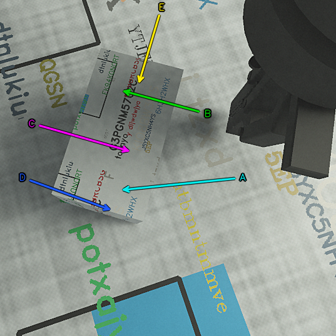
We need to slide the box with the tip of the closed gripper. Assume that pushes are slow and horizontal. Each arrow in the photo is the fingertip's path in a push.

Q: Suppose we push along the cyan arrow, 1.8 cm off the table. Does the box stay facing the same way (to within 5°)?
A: No.

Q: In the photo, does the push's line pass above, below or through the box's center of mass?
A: Below it

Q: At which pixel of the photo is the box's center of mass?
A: (120, 142)

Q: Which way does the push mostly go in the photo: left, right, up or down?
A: left

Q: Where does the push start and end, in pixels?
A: From (234, 178) to (123, 189)
